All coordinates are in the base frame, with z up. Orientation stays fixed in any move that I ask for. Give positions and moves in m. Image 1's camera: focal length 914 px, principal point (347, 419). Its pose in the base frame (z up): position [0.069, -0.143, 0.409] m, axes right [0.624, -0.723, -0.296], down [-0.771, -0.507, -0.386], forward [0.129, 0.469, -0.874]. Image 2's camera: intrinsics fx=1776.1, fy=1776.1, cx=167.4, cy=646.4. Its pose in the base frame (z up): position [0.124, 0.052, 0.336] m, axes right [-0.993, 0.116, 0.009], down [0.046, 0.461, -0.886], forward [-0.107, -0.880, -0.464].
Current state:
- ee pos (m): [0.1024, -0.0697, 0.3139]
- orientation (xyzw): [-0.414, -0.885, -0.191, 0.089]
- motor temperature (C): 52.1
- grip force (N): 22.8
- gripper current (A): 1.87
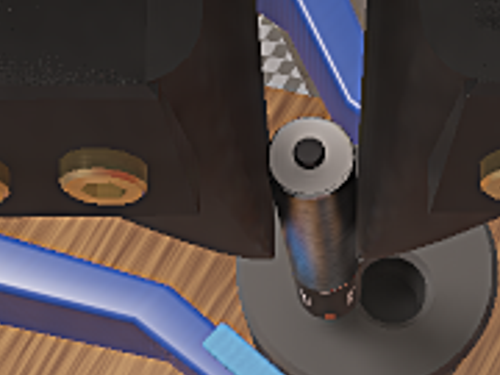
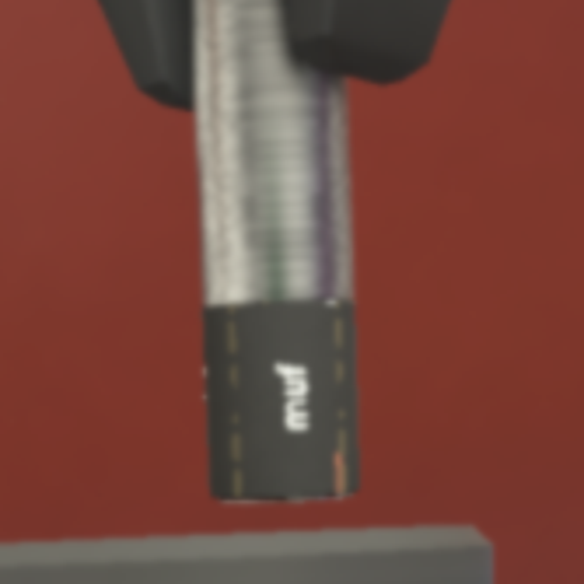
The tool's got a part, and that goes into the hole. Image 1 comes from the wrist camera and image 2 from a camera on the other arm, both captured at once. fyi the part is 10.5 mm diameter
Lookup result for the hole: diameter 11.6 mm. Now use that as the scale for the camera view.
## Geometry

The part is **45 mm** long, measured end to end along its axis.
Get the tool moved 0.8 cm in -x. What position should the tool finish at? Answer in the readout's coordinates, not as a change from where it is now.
[0.0944, -0.0697, 0.3139]
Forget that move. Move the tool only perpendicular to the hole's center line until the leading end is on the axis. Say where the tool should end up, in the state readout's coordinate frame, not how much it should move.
[0.1097, -0.0766, 0.3108]
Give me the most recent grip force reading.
22.8 N
